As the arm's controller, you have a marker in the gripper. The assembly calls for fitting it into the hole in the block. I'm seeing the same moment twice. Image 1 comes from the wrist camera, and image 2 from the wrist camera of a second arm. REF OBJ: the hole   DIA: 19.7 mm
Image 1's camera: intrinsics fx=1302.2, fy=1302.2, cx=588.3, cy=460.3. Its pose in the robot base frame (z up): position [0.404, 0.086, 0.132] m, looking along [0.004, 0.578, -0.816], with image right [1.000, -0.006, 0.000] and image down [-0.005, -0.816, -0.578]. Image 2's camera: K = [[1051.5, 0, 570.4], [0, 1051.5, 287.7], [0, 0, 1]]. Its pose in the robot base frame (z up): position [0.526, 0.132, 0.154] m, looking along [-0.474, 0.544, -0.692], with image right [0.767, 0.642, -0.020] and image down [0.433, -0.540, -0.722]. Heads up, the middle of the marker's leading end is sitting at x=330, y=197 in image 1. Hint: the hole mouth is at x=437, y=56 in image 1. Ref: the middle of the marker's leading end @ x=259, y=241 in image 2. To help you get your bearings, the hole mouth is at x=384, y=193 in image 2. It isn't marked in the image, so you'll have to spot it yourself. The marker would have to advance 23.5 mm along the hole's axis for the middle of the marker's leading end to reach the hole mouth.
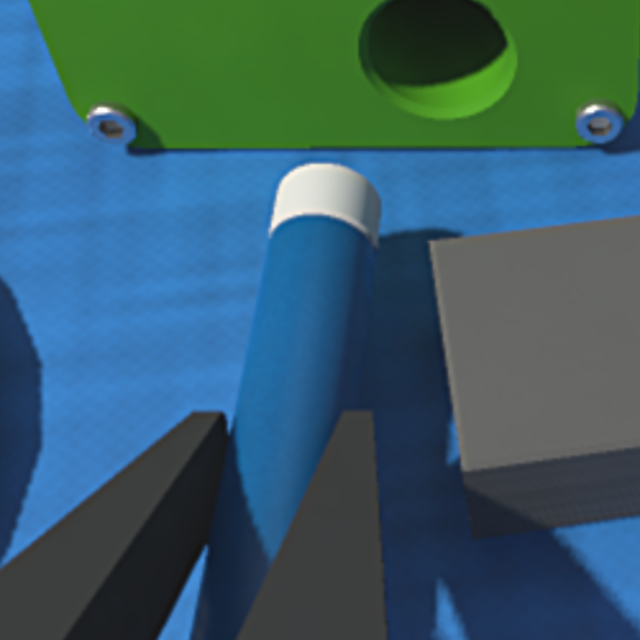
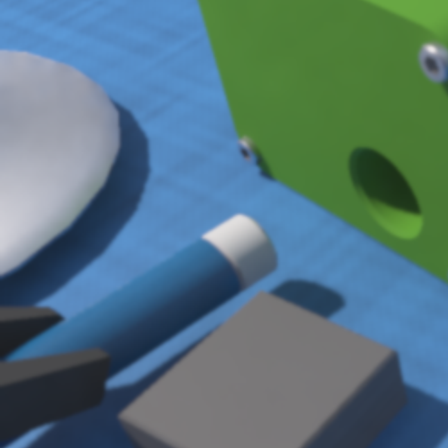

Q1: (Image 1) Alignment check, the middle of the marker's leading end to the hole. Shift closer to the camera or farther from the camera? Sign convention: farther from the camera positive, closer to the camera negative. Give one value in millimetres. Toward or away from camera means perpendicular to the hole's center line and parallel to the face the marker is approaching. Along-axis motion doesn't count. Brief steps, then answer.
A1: Image 1: leading end at x=330, y=197, hole at x=437, y=56
Image 2: leading end at x=259, y=241, hole at x=384, y=193
Let g be the gap along the axis, d the offset away from image 1's camera, and s the offset to the right in image 1
s ≈ -11.7 mm
In image 1 it looks 19.4 mm out along the axis: 0.61 g + 0.79 d + 0.04 s = 19.4
In image 2 it looks 26.5 mm out along the axis: 0.88 g + 0.39 d - 0.26 s = 26.5
Solving: g = 23.6 mm, d = 6.9 mm
=> -6.9

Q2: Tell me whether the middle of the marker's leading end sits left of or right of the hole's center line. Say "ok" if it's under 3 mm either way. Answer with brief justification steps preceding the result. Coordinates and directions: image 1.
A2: Leading end at x=330, y=197, hole at x=437, y=56
Gap along the axis ≈ 23.5 mm
Pushed straight in, it lands at x=348, y=81
Its miss has a component of 85.2 px left
Scale that way ≈ 7.27 px/mm
Offset = 85.2 / 7.27 = 11.7 mm
=> left
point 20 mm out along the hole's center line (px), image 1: x=428, y=154
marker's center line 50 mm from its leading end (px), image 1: x=278, y=518
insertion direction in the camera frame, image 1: [-0.01, -0.82, 0.58]
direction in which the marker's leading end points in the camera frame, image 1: [0.00, -0.82, 0.58]
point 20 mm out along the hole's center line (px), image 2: x=310, y=243
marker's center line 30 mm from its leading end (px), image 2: x=131, y=322
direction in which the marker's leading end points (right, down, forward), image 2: [0.65, -0.54, 0.54]
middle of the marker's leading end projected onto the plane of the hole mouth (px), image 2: x=346, y=185
